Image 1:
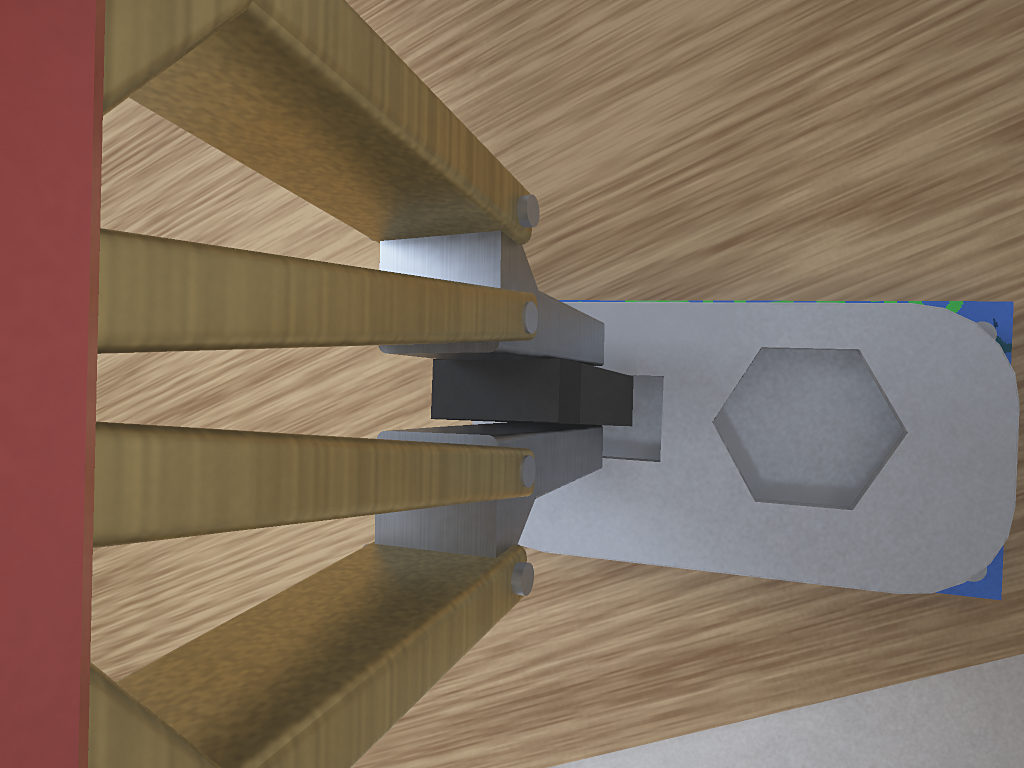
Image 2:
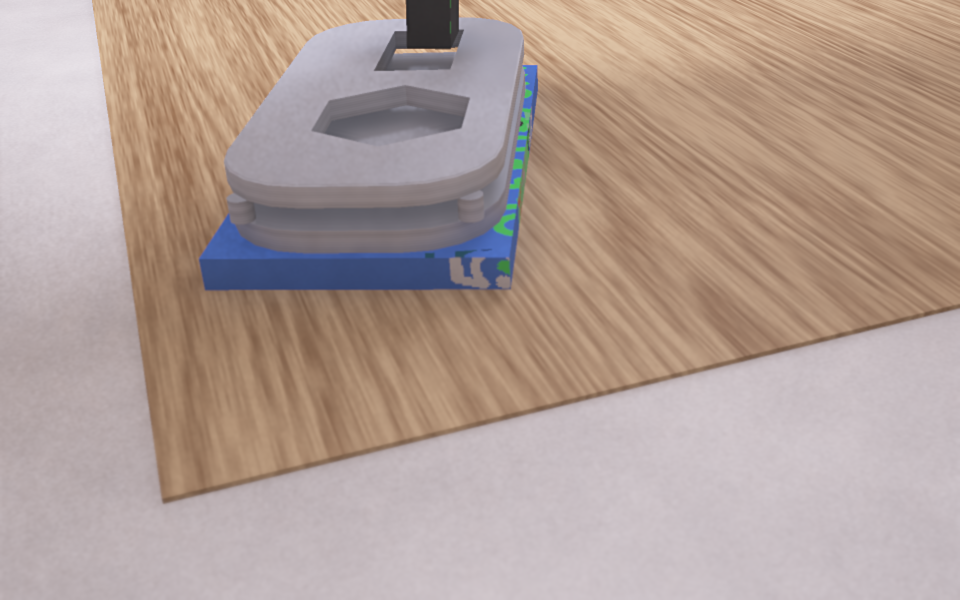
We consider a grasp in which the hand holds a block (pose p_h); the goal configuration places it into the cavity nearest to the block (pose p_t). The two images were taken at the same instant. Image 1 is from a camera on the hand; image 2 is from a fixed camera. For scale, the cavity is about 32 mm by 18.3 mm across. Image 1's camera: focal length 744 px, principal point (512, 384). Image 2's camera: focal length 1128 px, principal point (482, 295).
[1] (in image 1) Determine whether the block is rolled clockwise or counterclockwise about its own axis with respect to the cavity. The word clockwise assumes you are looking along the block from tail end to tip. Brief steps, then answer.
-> Across its tip, its midline runs from (578, 424) to (579, 376)
Matched to the cavity, that would run from (577, 424) to (580, 376)
So it's rolled about 2° counterclockwise
Final answer: counterclockwise

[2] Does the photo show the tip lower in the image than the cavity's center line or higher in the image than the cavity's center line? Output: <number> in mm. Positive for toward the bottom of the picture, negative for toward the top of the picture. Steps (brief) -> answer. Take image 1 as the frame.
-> Tip at (579, 400), cavity at (588, 415)
Gap along the axis ≈ 1.8 mm
Pushed straight in, it lands at (581, 400)
Its miss has a component of 14.7 px toward the top of the picture
Scale that way ≈ 4.55 px/mm
Offset = 14.7 / 4.55 = 3.2 mm
Final answer: -3.2

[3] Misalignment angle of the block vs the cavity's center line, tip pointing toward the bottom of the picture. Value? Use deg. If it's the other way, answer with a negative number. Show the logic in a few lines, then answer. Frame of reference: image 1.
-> Tip at (579, 400)
30 mm back along its center line: (521, 393)
If it were straight, that would be at (538, 401)
The difference has a component of 8.3 px toward the top of the picture
At about 5.54 px/mm, that's 8.3 / 5.54 = 1.5 mm
Its tail end leans asin(1.5 / 30) = 3° that way, so its tip points toward the bottom of the picture
Final answer: 3

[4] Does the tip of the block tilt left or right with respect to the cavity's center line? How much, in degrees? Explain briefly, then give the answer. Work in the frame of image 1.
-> Tip at (579, 400)
30 mm back along its center line: (521, 393)
If it were straight, that would be at (538, 401)
The difference has a component of 18.1 px left
At about 5.28 px/mm, that's 18.1 / 5.28 = 3.4 mm
Its tail end leans asin(3.4 / 30) = 7° that way, so its tip points right
Final answer: right, 7°

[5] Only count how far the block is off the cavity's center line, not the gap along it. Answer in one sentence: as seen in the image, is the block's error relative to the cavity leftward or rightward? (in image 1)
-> Its error is leftward.

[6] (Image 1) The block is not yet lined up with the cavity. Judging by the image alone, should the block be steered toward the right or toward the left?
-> Toward the right

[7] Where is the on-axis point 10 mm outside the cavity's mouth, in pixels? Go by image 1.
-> (577, 416)

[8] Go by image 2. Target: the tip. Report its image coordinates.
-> (433, 39)

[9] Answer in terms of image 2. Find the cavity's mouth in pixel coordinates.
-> (420, 49)

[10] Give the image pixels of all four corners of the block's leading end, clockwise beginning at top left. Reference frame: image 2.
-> (418, 30), (459, 31), (450, 49), (406, 48)

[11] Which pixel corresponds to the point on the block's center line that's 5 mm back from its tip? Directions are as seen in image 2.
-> (433, 19)

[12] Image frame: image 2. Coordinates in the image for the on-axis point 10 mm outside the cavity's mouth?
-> (417, 9)

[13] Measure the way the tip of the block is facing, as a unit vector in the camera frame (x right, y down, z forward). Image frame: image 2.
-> [0.00, 0.92, 0.40]

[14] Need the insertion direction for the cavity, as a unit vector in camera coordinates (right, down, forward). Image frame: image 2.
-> [0.05, 0.87, 0.49]

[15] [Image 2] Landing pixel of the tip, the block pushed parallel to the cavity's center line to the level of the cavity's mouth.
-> (434, 46)
